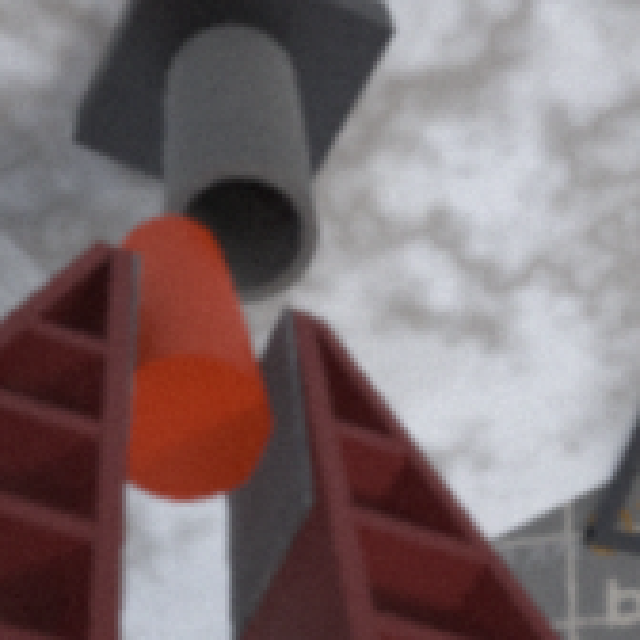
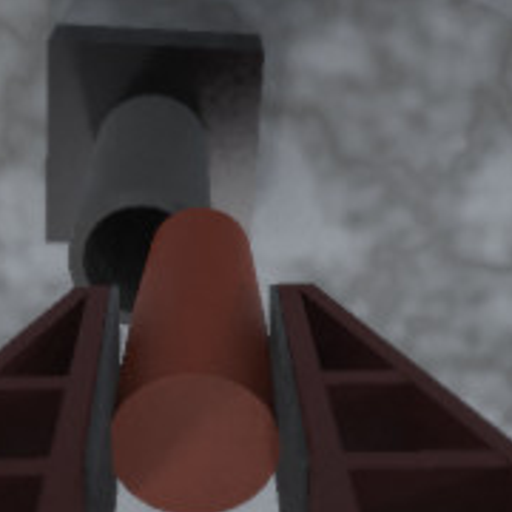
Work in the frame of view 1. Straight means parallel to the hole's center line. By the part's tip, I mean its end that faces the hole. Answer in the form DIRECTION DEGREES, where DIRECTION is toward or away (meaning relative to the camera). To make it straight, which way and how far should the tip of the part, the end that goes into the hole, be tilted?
toward 4
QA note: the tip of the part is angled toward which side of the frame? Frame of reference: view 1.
Left
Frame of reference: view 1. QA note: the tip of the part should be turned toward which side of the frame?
Right
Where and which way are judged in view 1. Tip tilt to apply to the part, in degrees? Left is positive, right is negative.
-3°
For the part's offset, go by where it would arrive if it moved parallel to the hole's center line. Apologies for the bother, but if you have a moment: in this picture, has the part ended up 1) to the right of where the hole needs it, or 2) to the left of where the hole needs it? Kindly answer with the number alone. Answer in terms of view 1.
2
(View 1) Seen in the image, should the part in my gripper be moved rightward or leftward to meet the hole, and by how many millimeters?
Rightward, 8.2 mm
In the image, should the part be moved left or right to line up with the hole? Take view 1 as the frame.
Right
